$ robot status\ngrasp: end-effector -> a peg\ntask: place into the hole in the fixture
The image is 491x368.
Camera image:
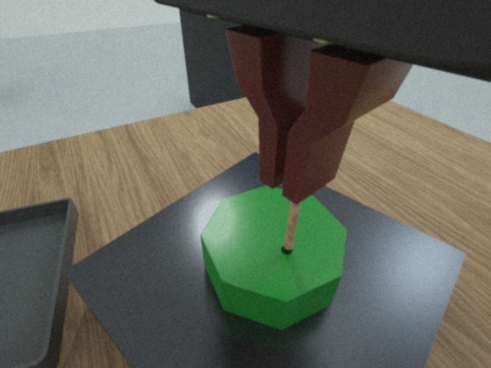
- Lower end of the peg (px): (288, 246)
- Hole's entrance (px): (286, 250)
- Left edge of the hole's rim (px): (280, 248)
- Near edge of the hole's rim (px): (286, 254)
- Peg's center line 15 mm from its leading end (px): (292, 224)
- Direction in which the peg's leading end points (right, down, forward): [-0.01, 0.77, 0.63]
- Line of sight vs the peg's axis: 39°
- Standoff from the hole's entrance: 3 mm
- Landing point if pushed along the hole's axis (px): (287, 250)
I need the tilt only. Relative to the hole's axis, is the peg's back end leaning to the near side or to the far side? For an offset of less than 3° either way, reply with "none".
none
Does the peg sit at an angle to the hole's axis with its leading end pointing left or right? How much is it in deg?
0°
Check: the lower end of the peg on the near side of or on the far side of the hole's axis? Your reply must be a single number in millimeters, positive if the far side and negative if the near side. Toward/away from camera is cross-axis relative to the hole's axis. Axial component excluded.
0
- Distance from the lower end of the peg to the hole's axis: 1 mm
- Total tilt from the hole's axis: 0°
